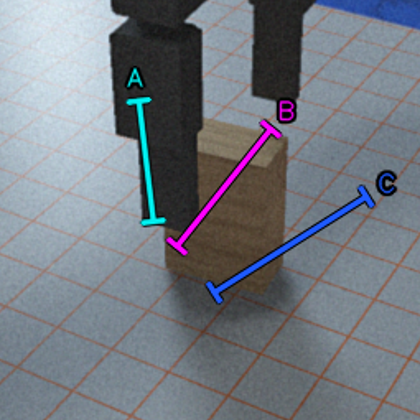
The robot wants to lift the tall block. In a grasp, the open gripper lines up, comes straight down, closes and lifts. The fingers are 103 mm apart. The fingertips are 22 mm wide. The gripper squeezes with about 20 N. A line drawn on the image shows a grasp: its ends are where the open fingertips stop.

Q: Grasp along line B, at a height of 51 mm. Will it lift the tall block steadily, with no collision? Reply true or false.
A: true
